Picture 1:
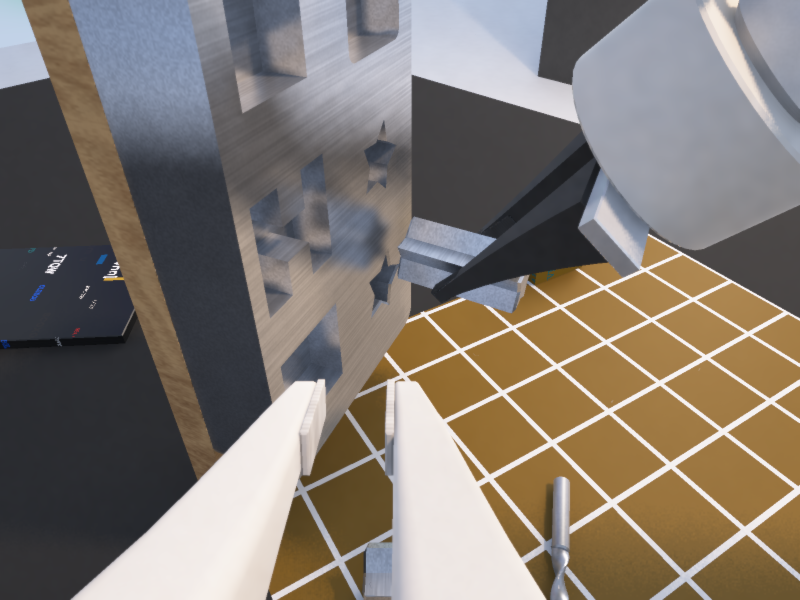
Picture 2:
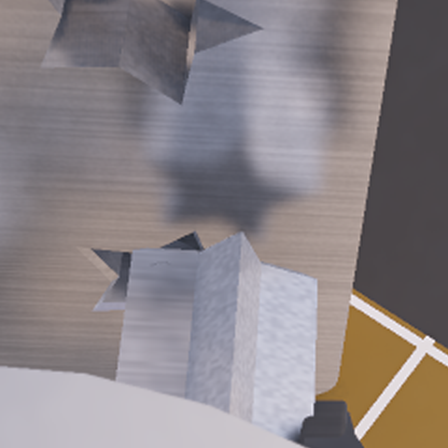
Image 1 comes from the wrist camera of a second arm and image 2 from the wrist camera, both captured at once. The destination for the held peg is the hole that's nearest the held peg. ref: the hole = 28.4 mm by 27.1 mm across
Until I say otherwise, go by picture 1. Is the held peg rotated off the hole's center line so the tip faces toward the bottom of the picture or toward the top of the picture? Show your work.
Tip at (406, 247)
50 mm back along its center line: (517, 279)
If it were straight, that would be at (518, 273)
The difference has a component of 5.5 px toward the bottom of the picture
At about 2.44 px/mm, that's 5.5 / 2.44 = 2.3 mm
Its tail end leans asin(2.3 / 50) = 3° that way, so its tip points toward the top of the picture
=> up

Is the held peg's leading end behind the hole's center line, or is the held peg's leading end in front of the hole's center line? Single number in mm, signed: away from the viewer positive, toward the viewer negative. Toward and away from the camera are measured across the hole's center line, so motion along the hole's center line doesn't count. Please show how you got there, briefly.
Picture 1: tip at (406, 247), hole at (383, 283)
Picture 2: tip at (221, 272), hole at (168, 283)
Let g be the gap along the axis, d the offset away from picture 1's camera, and s the offset downward in picture 1
s ≈ -18.3 mm
In picture 1 it looks 5.6 mm out along the axis: 0.93 g + 0.36 d + 0.01 s = 5.6
In picture 2 it looks 7.6 mm across the axis (right is positive): 0.86 d - 0.51 s = 7.6
Solving: g = 7.0 mm, d = -2.0 mm
=> -2.0

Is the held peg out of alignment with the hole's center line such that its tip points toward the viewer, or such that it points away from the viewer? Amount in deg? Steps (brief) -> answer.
If it were straight, the held peg would be seen about 70° from end-on
It's seen about 72° from end-on
Its tail end leans 72 - 70 = 2° away from the viewer, so its tip points toward the viewer
=> toward, 2 degrees

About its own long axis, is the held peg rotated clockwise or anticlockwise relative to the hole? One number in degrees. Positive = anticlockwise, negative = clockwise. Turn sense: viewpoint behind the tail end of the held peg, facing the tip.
5
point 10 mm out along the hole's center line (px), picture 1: (404, 289)
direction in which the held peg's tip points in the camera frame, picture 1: [-0.91, -0.29, 0.31]
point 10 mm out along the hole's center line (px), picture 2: (162, 336)
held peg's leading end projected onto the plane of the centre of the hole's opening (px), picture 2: (224, 233)
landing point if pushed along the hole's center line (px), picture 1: (392, 243)
